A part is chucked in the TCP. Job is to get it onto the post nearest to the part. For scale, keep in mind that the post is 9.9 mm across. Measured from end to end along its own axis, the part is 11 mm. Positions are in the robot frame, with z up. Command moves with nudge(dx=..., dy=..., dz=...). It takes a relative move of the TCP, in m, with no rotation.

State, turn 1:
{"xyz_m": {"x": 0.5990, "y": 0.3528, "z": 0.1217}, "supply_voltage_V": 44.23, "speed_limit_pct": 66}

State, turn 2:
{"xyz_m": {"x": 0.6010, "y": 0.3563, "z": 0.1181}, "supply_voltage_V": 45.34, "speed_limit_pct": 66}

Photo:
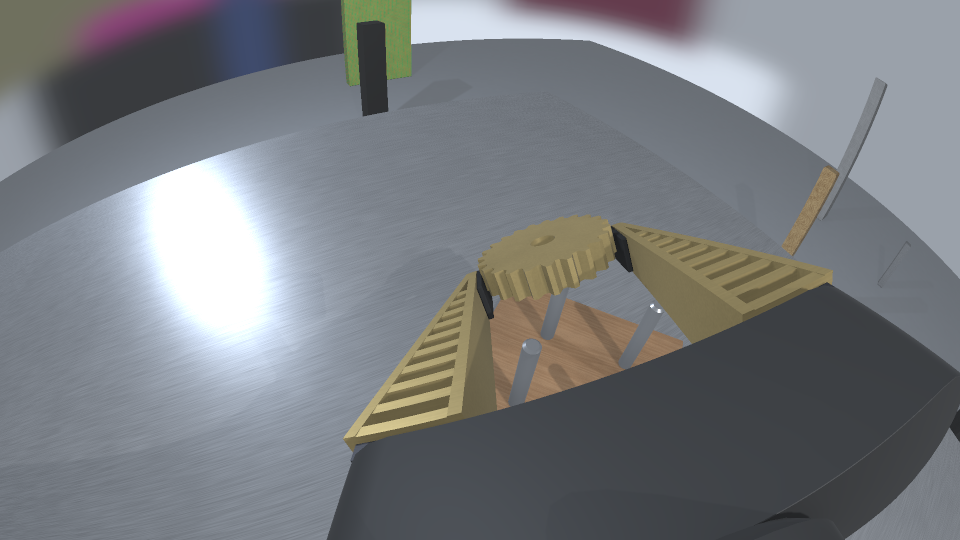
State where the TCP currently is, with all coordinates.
{"x": 0.6010, "y": 0.3563, "z": 0.1181}
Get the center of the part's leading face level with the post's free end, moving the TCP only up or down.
nudge(dx=0.0000, dy=0.0000, dz=-0.0509)
